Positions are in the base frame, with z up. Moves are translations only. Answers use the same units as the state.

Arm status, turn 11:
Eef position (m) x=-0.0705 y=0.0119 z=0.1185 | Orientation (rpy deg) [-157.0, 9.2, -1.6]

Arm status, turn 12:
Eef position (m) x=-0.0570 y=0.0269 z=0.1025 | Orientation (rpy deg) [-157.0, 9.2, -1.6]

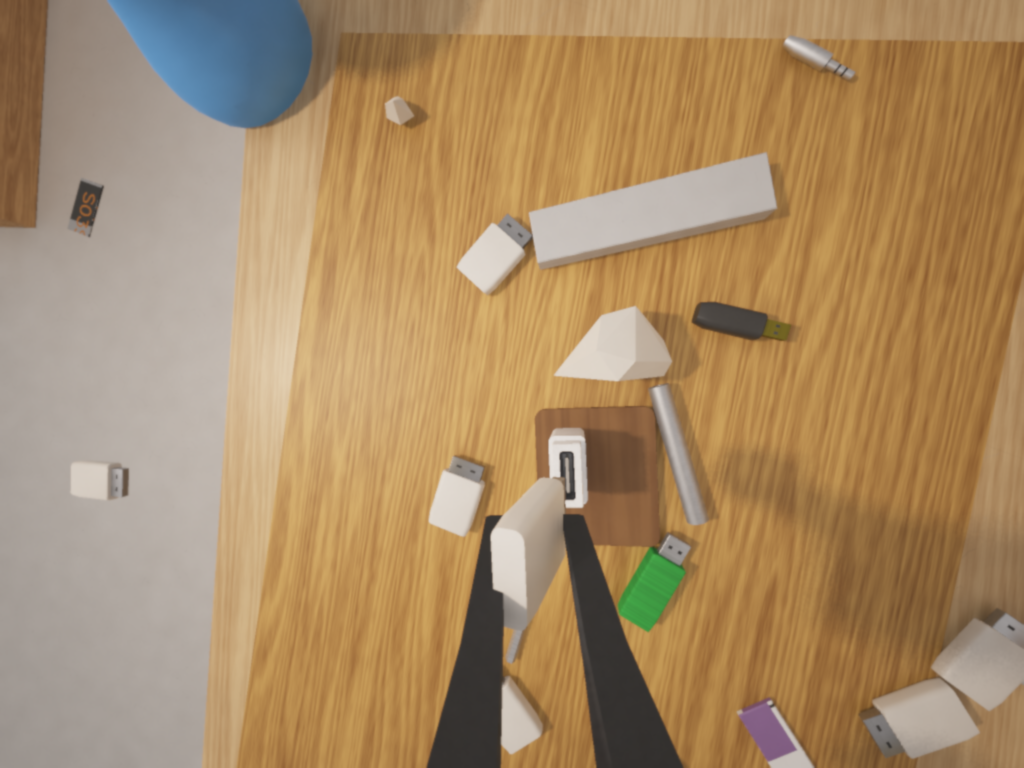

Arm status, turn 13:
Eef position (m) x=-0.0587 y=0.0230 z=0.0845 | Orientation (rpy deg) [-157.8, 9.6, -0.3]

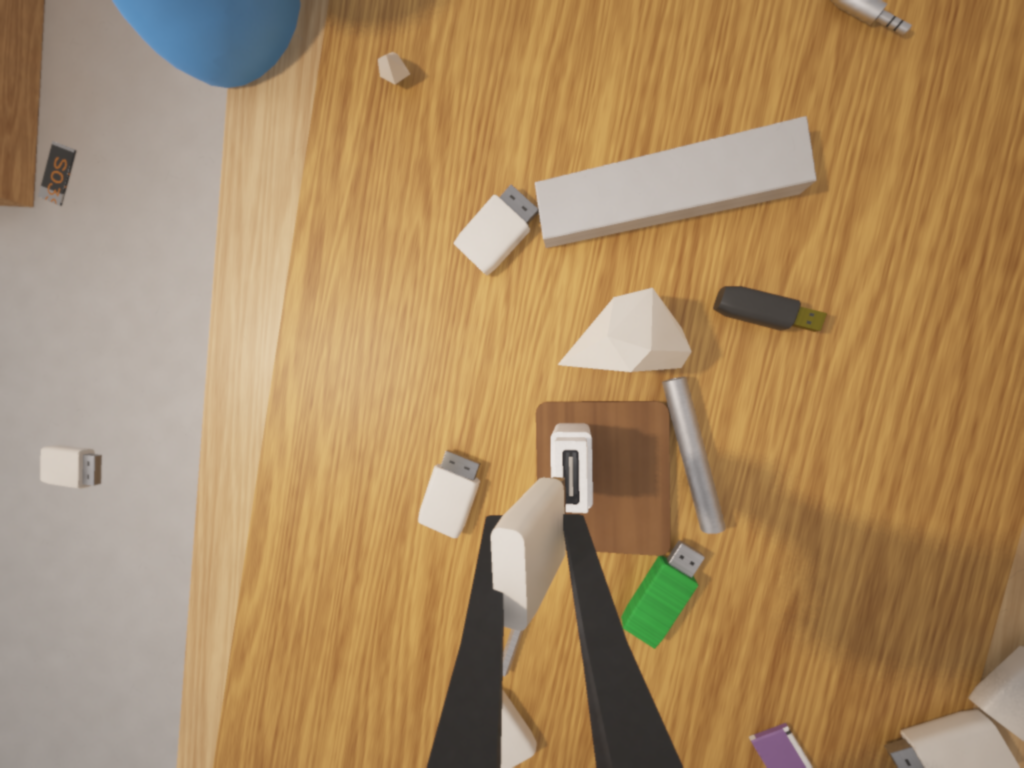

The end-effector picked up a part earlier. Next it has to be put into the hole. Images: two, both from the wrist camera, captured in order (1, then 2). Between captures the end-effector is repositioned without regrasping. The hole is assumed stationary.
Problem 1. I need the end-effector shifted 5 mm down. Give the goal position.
x=-0.0587 y=0.0230 z=0.0795
